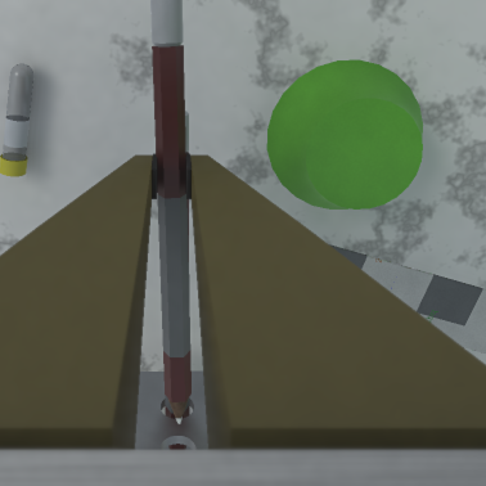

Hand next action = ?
Shift the held part 2.4 mm toward the camera. Then guide it straight in.
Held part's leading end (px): (179, 423)
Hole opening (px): (177, 450)
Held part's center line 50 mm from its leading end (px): (175, 286)
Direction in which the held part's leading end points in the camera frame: [0.03, 0.97, 0.24]
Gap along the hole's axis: 8.7 mm
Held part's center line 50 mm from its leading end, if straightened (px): (178, 289)
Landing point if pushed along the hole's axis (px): (179, 444)
